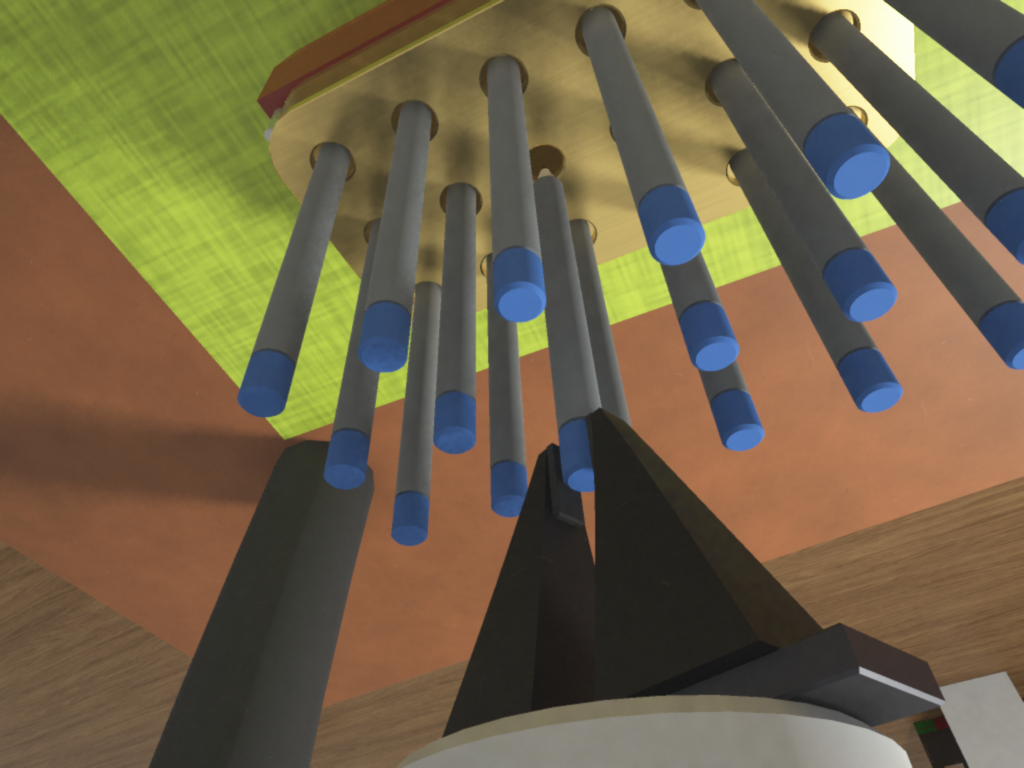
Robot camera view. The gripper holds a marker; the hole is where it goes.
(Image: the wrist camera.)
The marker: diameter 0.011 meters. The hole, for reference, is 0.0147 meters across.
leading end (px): (544, 167)
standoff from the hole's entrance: 2 mm
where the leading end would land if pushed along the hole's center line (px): (543, 165)
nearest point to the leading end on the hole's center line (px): (544, 167)
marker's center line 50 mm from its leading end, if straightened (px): (555, 247)
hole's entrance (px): (543, 165)
